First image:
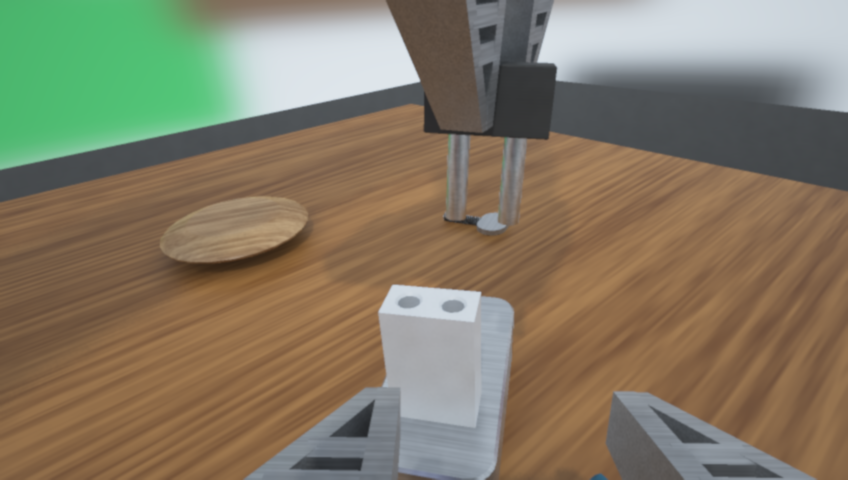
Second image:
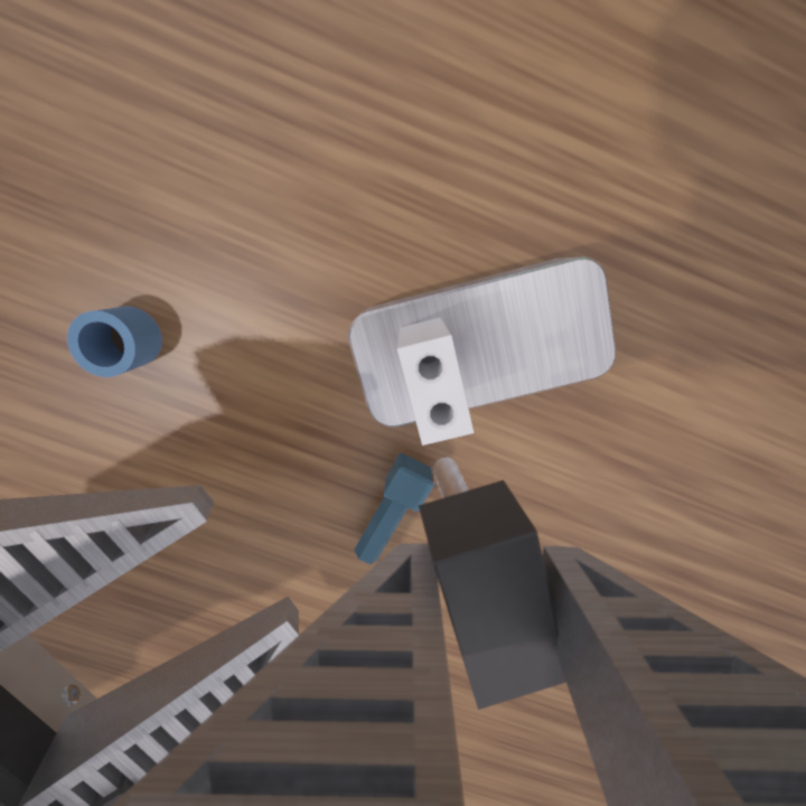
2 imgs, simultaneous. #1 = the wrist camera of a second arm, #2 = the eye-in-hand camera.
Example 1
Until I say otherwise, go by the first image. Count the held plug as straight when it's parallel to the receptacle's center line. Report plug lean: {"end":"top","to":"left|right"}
{"end":"top","to":"right"}
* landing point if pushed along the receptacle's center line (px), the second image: (442, 445)
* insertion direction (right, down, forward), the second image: [0.00, -0.27, 0.96]
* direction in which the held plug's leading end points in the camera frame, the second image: [-0.11, -0.30, 0.95]
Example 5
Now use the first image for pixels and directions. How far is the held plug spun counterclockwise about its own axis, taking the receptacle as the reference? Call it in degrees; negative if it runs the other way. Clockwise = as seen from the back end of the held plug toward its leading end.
1
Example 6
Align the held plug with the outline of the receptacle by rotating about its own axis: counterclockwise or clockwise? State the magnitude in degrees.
1 degree clockwise
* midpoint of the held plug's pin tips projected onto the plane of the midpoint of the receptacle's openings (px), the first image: (481, 310)
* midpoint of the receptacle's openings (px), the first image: (430, 302)
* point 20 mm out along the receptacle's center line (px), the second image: (442, 418)
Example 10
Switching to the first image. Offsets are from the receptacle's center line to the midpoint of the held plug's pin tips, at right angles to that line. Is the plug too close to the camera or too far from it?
Too close
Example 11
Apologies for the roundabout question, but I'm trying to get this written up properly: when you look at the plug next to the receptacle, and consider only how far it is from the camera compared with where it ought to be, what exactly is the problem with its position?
It's too close to the camera
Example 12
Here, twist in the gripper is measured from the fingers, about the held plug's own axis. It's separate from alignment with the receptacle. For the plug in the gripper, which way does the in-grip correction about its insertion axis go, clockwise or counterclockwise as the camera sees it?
clockwise
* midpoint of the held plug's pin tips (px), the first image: (481, 219)
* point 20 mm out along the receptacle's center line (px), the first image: (426, 235)
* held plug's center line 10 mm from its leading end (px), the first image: (484, 177)
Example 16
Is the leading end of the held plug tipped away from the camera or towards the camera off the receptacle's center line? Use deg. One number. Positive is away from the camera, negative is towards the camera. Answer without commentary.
-5
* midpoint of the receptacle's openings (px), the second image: (436, 392)
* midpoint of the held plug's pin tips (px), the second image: (452, 495)
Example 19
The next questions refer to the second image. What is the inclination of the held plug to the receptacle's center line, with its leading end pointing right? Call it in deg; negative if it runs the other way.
-6
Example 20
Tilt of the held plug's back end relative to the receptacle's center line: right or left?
right
